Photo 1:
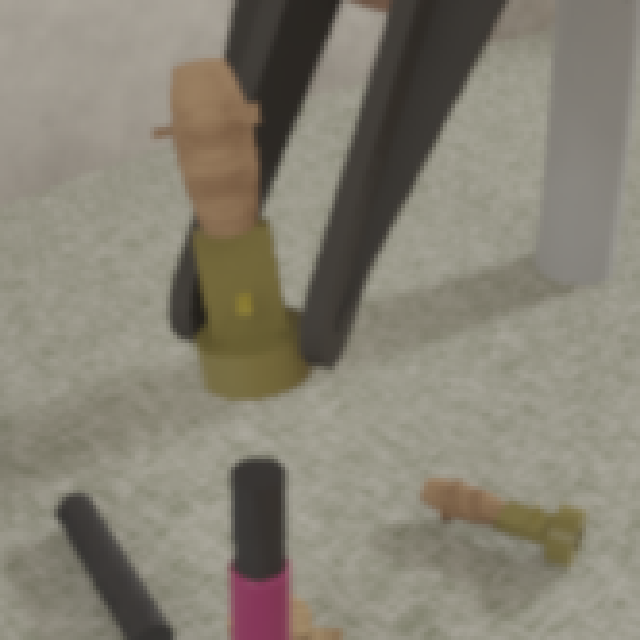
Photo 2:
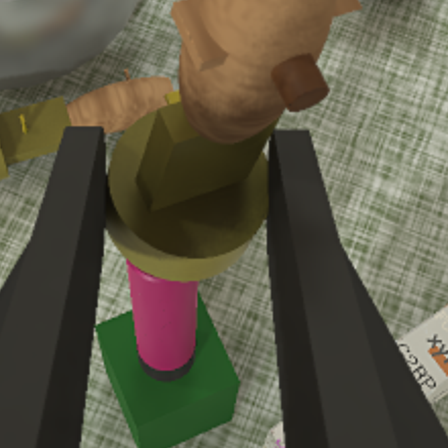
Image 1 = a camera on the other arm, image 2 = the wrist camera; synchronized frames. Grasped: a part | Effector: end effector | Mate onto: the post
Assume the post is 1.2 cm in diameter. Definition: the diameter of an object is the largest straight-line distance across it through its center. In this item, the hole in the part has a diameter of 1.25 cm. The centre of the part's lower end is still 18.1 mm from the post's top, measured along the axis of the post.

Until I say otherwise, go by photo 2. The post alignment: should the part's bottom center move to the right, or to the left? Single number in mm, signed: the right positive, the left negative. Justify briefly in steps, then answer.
Bottom at (179, 206), post at (160, 194)
Gap along the axis ≈ 18.1 mm
Pushed straight on, it lands at (179, 248)
Its miss has a component of 18.5 px to the right
Scale that way ≈ 6.02 px/mm
Offset = 18.5 / 6.02 = 3.1 mm
Final answer: -3.1
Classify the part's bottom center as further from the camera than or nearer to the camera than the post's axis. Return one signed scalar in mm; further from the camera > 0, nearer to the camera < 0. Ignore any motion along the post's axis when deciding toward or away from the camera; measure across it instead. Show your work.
Photo 2: bottom at (179, 206), post at (160, 194)
Photo 1: bottom at (259, 373), post at (258, 472)
Let g be the gap along the axis, d the offset away from photo 2's camera, and s the offset to the right in photo 2
s ≈ 3.1 mm
In photo 2 it looks -2.0 mm out along the axis: 0.39 g + 0.92 d - 0.02 s = -2.0
In photo 1 it looks 20.6 mm out along the axis: 0.81 g - 0.55 d + 0.21 s = 20.6
Solving: g = 18.0 mm, d = -9.7 mm
Final answer: -9.7
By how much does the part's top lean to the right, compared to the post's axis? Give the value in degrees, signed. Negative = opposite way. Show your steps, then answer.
Bottom at (179, 206)
50 mm back along its center line: (253, 37)
If it were straight, that would be at (179, 35)
The difference has a component of 73.7 px to the right
At about 9.08 px/mm, that's 73.7 / 9.08 = 8.1 mm
Its top leans asin(8.1 / 50) = 9° that way, so its bottom points to the left
Final answer: +9
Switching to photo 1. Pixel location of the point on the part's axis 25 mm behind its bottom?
(238, 263)
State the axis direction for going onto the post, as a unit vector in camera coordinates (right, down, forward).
[0.03, 0.79, 0.62]
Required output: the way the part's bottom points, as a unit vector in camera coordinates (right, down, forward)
[0.18, 0.81, 0.56]
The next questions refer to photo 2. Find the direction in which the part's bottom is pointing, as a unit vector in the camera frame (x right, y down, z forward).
[-0.17, 0.44, 0.88]
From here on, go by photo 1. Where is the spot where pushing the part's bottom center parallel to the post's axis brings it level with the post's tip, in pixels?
(260, 445)
